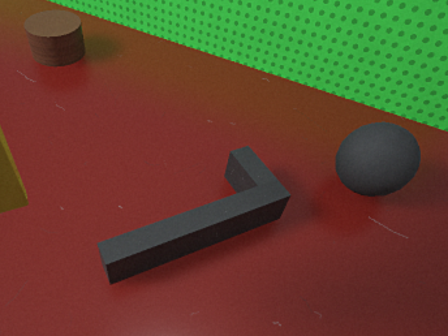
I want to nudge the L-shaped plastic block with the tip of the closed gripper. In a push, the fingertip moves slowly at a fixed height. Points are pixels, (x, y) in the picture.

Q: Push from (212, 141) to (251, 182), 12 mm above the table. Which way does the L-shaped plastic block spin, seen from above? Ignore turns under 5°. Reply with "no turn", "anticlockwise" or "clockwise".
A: clockwise
